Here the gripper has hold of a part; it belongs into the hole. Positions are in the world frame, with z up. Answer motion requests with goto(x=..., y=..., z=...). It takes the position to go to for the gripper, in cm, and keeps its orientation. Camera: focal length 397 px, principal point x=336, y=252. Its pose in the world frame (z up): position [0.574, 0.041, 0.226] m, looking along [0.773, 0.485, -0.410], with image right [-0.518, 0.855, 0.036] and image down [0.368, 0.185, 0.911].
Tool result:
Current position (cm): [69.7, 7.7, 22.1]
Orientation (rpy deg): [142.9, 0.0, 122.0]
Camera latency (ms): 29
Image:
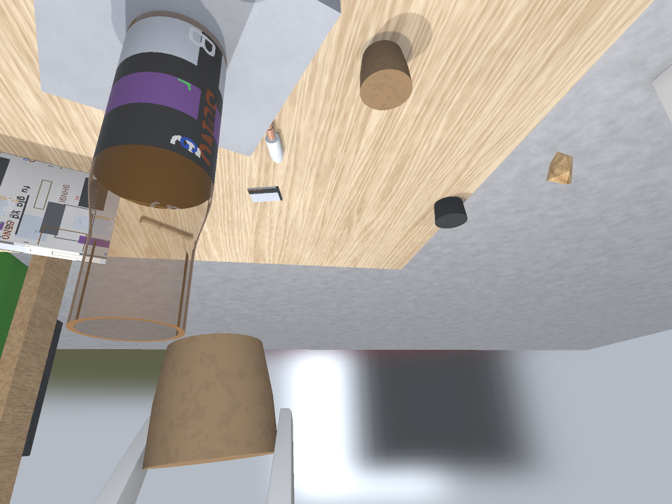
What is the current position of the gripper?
[69.7, 7.7, 22.1]

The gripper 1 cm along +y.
goto(x=69.7, y=8.7, z=22.1)
